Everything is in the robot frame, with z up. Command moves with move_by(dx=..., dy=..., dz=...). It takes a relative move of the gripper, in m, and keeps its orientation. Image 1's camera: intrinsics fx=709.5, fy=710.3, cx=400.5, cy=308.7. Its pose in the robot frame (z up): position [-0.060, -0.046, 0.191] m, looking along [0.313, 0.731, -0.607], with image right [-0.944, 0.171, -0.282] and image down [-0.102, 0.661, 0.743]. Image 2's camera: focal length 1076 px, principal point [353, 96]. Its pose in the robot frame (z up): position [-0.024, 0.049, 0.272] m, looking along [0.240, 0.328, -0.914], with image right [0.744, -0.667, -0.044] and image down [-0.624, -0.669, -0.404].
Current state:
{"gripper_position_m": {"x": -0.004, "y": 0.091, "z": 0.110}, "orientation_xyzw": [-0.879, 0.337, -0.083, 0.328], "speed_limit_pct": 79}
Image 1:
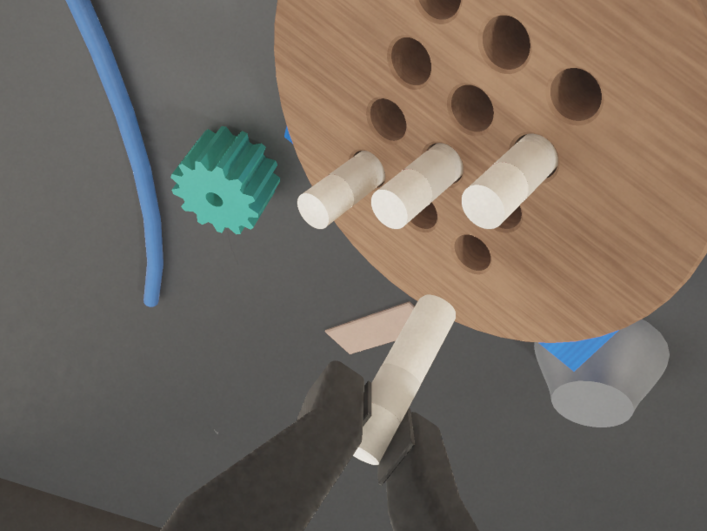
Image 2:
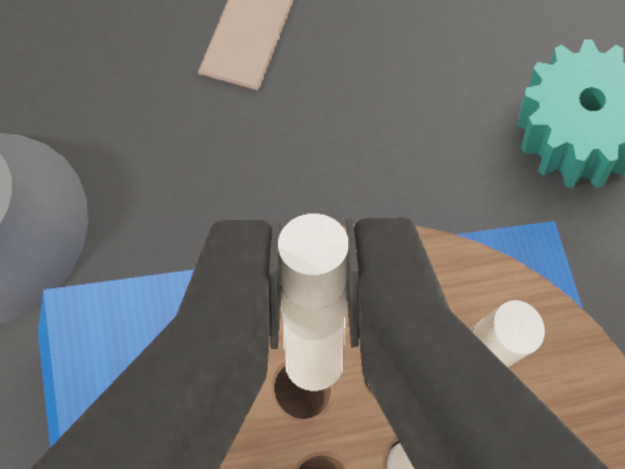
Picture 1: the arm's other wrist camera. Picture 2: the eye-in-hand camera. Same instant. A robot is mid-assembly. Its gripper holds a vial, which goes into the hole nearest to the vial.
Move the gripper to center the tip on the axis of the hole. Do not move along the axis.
move_by(dx=0.003, dy=-0.001, dz=-0.001)
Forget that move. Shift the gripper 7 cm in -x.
move_by(dx=-0.070, dy=0.000, dz=0.000)
